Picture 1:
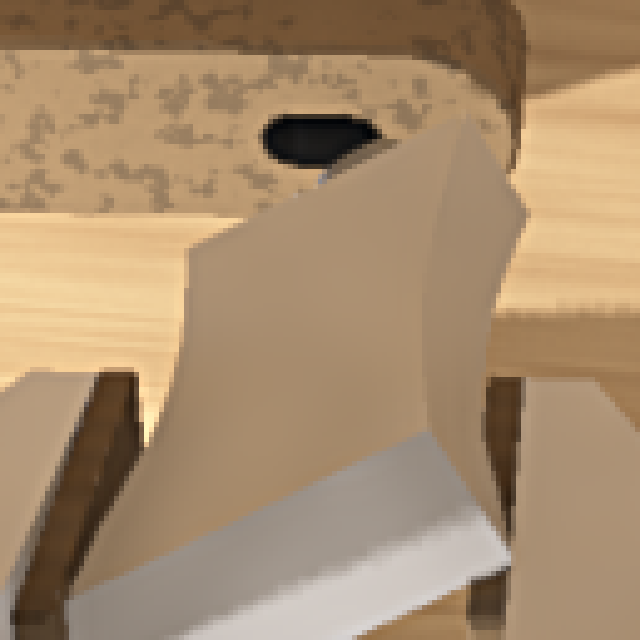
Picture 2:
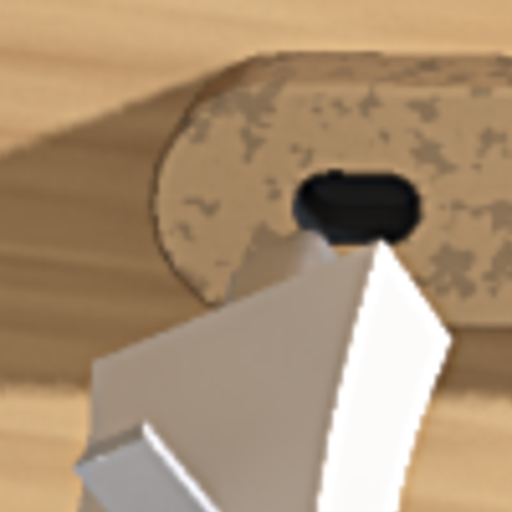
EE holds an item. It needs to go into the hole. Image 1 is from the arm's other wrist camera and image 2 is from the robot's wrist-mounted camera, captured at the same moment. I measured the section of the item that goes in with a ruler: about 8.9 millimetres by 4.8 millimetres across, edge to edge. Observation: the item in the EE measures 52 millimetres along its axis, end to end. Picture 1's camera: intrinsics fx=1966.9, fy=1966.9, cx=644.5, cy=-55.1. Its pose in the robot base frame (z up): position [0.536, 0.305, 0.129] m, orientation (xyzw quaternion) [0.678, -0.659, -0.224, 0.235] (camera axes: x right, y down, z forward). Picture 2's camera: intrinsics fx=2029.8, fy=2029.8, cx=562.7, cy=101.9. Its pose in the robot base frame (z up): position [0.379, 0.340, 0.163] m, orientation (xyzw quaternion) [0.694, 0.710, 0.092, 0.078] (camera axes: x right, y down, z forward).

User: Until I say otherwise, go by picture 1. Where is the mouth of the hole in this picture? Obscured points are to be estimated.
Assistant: (323, 141)

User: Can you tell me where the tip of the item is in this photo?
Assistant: (372, 165)

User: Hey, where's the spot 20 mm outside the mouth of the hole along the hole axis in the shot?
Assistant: (289, 330)

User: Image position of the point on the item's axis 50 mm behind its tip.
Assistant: (285, 563)

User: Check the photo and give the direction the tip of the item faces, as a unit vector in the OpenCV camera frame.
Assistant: [-0.04, -0.33, 0.94]

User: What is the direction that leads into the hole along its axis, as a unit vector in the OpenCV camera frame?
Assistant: [-0.01, -0.61, 0.79]

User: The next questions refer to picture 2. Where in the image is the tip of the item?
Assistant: (290, 254)

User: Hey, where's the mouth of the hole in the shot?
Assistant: (357, 208)

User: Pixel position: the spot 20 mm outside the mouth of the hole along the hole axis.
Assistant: (333, 294)

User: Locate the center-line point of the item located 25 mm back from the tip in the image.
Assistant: (241, 486)

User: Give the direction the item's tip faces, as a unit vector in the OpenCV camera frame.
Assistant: [0.01, -0.53, 0.85]

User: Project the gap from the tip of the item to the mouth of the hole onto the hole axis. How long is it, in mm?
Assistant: 4.9 mm

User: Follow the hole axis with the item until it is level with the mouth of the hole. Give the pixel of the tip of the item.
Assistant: (297, 234)

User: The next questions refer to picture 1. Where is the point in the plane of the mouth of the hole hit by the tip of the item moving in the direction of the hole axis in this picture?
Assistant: (378, 122)

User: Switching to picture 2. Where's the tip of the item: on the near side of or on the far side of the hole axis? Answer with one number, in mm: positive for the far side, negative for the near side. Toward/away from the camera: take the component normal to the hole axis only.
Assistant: 3.5

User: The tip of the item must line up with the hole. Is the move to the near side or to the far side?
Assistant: near side

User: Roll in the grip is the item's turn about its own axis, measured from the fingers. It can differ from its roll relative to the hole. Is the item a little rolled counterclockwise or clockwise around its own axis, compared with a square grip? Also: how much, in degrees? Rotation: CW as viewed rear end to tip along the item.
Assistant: counterclockwise, 29 degrees

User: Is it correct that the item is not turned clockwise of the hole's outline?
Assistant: Yes

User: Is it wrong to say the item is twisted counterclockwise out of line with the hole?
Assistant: No

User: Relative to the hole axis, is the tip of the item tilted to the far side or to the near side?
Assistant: near side

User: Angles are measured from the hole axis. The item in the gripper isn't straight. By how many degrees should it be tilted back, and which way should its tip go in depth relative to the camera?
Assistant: 18°, tip away from the camera
